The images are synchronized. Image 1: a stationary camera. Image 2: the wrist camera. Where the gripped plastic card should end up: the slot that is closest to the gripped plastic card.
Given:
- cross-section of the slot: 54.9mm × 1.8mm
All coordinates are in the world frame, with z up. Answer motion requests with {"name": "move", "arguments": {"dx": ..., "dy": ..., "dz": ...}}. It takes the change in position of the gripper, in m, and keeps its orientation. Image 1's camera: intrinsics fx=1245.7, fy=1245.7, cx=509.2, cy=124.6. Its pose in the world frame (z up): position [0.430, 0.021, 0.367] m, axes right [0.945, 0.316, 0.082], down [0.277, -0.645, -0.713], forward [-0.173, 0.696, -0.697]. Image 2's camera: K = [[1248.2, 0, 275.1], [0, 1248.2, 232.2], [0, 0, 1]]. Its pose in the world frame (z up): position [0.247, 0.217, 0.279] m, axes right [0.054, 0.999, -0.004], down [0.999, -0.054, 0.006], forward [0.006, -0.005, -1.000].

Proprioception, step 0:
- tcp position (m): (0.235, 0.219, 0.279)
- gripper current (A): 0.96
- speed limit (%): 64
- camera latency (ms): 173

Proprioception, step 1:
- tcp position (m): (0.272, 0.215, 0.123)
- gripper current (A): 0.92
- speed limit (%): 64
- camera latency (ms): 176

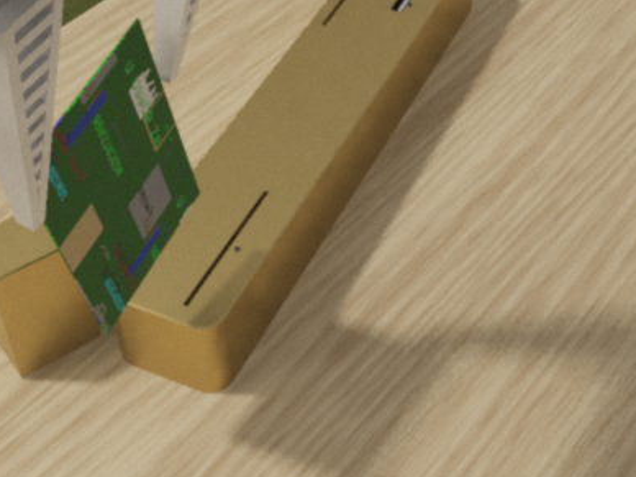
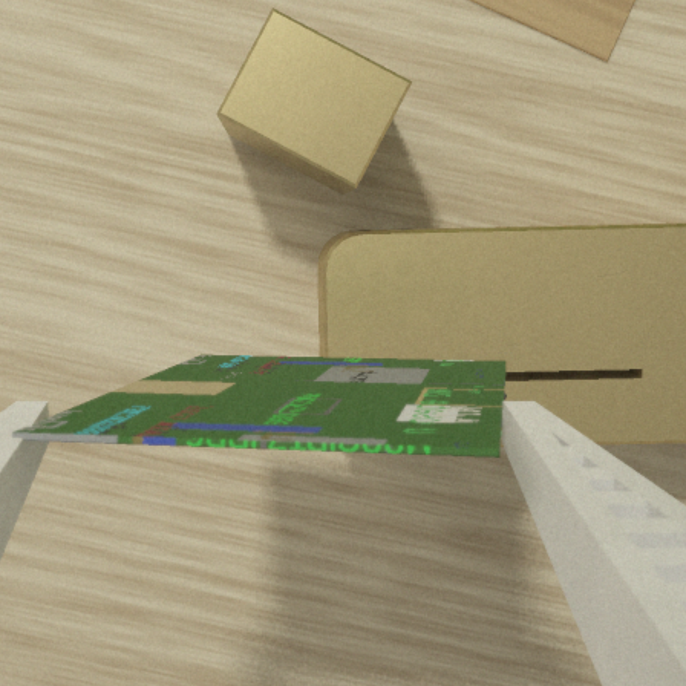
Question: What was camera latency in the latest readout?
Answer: 176 ms
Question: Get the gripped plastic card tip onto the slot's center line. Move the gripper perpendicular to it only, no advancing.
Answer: {"name": "move", "arguments": {"dx": 0.007, "dy": 0.030, "dz": 0.000}}
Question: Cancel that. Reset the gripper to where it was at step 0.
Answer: {"name": "move", "arguments": {"dx": -0.037, "dy": 0.004, "dz": 0.156}}
